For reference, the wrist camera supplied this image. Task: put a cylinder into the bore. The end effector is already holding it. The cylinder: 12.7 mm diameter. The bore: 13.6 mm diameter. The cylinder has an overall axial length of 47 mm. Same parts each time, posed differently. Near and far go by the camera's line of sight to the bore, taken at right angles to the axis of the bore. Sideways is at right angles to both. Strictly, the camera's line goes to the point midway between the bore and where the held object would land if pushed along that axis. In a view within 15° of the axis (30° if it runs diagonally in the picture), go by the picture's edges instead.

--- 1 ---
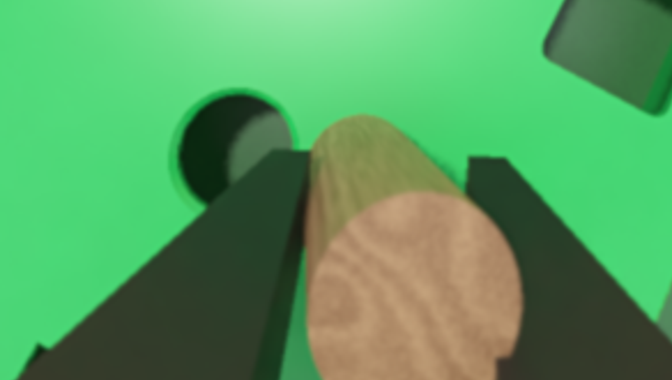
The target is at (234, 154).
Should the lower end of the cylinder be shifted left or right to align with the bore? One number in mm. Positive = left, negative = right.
14.9
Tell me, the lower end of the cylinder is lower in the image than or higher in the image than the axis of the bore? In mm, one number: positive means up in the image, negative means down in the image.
-1.6
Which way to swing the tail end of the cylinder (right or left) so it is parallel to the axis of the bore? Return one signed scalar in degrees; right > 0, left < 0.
-7
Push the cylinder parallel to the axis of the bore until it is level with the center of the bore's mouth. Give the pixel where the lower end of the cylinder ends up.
(361, 166)

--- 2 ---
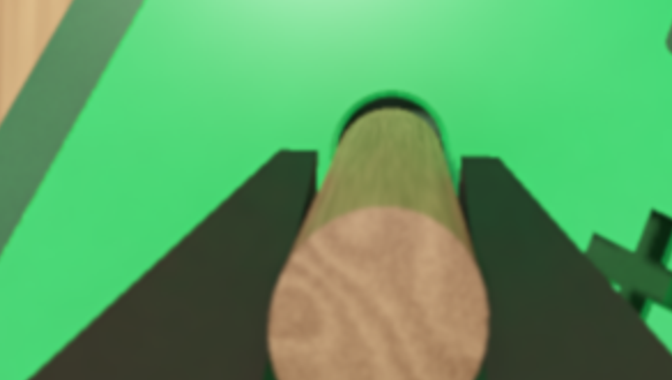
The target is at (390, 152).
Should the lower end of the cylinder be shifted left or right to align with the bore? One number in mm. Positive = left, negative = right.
0.0
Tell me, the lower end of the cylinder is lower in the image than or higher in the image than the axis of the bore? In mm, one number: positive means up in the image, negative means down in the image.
0.0
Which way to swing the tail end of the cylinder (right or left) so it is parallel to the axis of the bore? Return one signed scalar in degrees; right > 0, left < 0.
0
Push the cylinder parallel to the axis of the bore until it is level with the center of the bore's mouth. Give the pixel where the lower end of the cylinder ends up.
(390, 152)

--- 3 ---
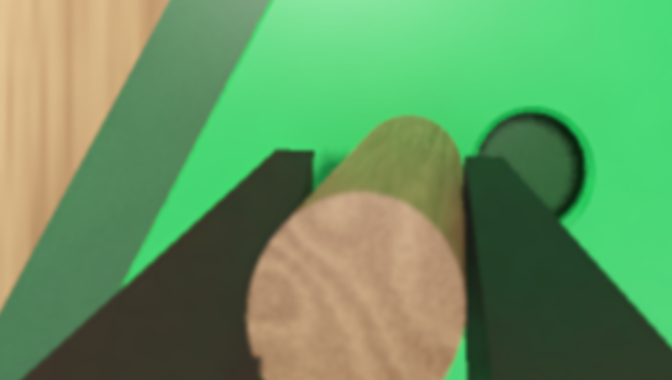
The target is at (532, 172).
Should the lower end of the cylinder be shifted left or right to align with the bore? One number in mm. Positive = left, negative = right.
-14.7
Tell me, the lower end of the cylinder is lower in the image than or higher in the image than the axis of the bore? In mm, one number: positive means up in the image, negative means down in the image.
0.5
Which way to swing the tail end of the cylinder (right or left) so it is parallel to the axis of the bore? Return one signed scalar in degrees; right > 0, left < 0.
4
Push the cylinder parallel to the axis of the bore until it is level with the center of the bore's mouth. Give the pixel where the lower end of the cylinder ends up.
(407, 170)

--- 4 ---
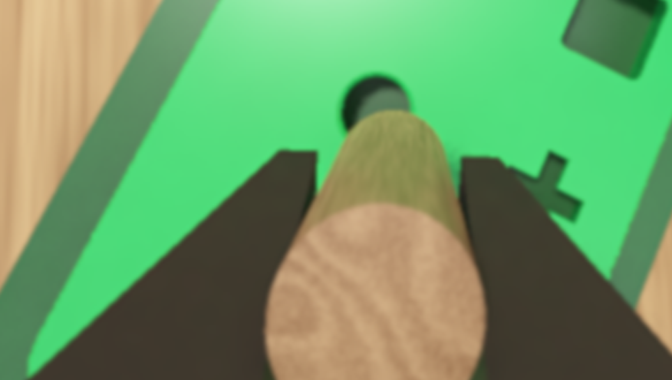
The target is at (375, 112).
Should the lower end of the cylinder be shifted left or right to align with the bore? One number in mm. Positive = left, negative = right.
3.8
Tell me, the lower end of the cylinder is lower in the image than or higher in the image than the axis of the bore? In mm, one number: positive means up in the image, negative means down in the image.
1.6
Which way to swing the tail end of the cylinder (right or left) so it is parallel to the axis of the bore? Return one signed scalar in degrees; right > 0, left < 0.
0
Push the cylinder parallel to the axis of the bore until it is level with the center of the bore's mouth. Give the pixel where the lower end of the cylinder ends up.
(395, 103)

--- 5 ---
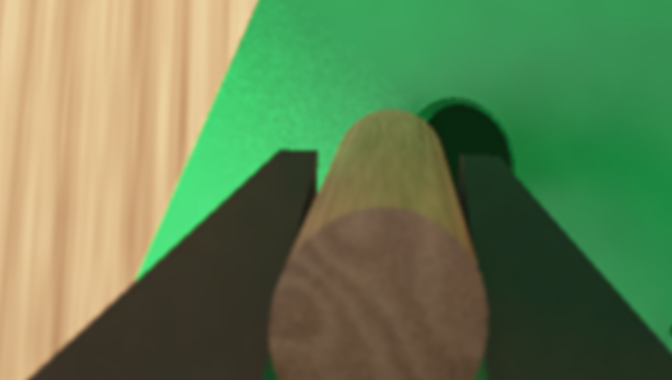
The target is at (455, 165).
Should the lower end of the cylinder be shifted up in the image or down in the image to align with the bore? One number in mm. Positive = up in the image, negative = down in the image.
-1.7
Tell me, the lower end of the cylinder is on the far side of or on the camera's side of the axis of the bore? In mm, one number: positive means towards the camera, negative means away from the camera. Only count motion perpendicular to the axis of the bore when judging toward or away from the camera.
-6.5
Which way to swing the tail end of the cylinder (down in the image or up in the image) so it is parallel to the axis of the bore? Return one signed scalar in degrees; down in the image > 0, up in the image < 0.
-11
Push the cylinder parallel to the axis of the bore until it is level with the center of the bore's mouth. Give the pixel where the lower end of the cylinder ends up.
(405, 162)

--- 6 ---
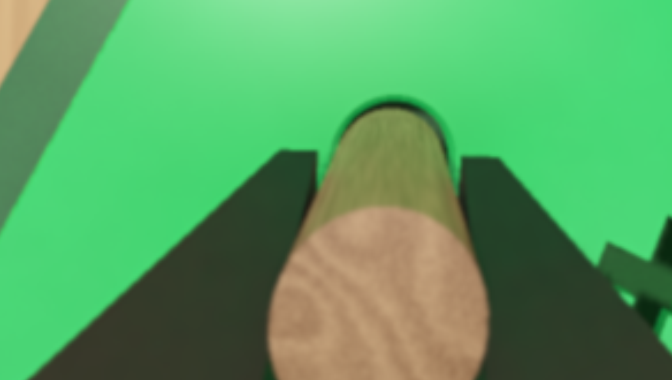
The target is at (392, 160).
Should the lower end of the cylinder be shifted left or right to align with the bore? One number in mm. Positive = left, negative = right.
-0.4
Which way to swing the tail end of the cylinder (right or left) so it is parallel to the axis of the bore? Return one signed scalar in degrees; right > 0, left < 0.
1
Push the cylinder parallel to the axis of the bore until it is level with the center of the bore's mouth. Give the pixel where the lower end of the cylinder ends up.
(389, 160)

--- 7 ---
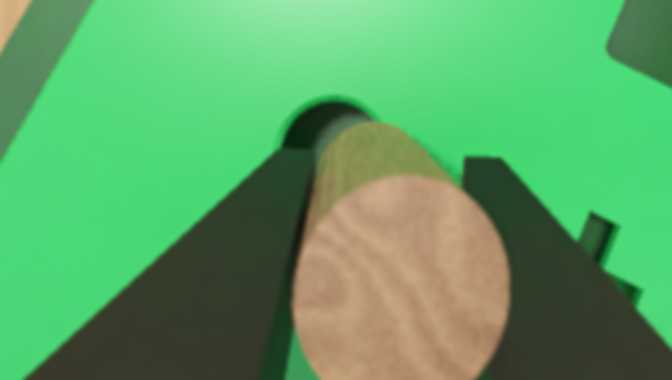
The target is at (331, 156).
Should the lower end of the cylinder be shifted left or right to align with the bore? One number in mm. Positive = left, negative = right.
5.6
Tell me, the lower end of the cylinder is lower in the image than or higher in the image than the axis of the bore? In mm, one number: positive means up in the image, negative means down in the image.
-0.6
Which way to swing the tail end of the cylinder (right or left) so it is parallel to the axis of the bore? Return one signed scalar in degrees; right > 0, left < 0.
-4
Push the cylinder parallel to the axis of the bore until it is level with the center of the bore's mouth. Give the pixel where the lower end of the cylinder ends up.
(375, 160)

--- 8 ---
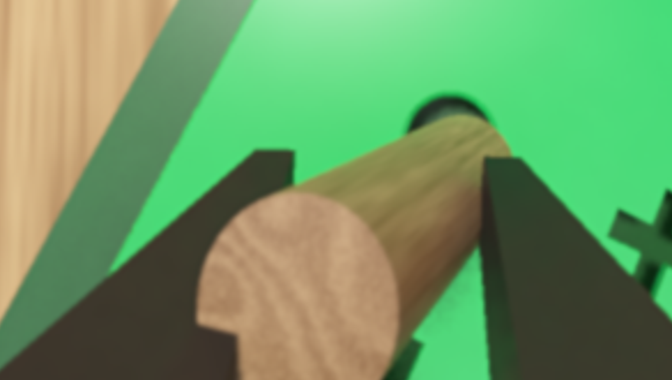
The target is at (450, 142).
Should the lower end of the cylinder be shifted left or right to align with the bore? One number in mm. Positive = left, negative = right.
-0.6
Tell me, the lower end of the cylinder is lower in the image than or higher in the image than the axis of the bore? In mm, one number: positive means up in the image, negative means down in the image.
1.5
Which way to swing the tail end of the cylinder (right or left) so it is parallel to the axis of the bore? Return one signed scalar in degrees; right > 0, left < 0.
17
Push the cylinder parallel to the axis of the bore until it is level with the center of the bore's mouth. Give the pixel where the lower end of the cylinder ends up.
(446, 131)
